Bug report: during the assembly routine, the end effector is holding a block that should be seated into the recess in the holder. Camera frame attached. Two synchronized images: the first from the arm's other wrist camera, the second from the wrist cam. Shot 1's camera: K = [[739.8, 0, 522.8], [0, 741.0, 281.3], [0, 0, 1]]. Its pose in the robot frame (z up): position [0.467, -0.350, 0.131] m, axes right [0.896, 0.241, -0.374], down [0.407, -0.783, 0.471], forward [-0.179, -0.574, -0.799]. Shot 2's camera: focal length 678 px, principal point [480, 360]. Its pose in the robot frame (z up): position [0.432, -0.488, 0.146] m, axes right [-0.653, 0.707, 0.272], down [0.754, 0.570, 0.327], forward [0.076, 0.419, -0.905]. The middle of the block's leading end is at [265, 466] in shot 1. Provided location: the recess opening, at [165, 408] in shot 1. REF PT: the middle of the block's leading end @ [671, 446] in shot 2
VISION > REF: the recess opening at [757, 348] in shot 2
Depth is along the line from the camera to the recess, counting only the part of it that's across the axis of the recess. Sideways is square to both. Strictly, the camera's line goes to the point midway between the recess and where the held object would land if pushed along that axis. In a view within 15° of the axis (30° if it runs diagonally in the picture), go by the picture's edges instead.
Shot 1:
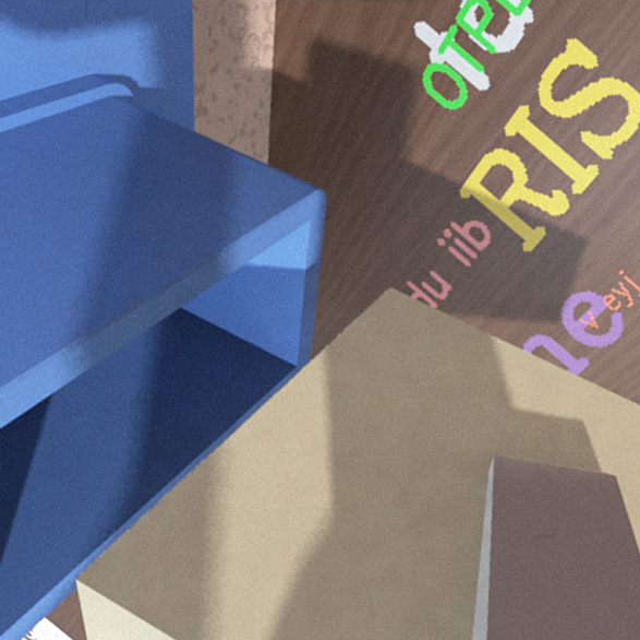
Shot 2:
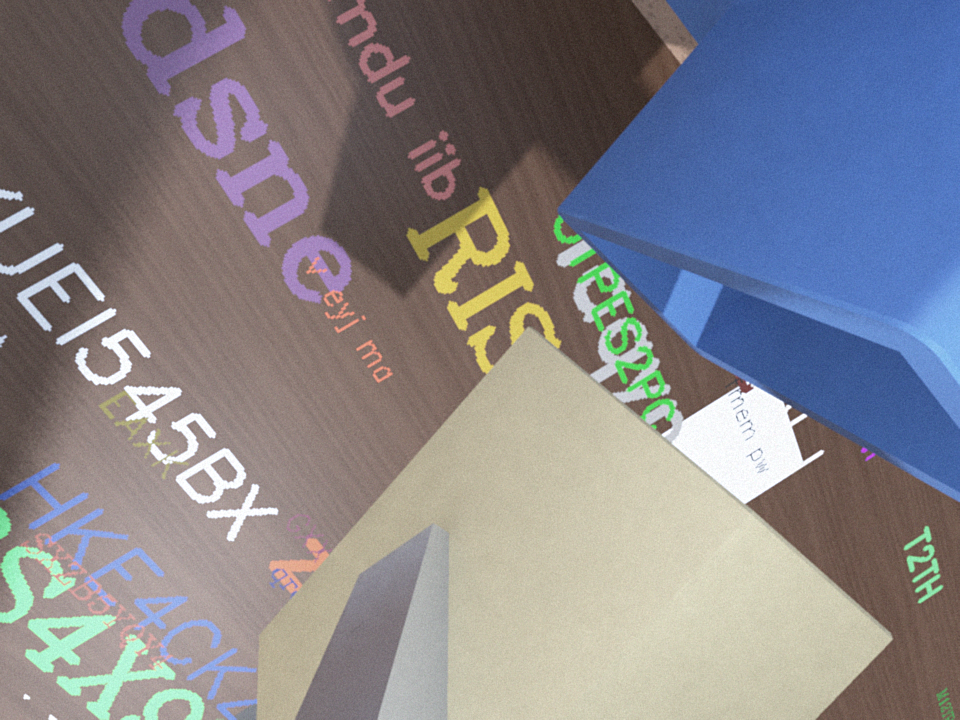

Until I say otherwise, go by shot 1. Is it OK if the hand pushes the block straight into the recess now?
Yes. It's lined up and straight, so slide it straight in.
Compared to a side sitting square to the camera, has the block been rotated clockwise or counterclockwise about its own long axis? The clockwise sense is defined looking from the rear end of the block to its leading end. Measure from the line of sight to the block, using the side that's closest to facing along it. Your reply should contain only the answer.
clockwise
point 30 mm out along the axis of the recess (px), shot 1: [362, 515]
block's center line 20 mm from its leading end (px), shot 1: [402, 540]
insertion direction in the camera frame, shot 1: [-0.90, -0.41, 0.18]
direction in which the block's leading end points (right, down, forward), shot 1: [-0.90, -0.41, 0.18]
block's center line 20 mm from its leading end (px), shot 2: [564, 563]
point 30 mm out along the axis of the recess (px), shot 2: [594, 527]
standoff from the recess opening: 16 mm
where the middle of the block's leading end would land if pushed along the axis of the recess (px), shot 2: [759, 349]
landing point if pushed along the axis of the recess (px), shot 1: [163, 410]
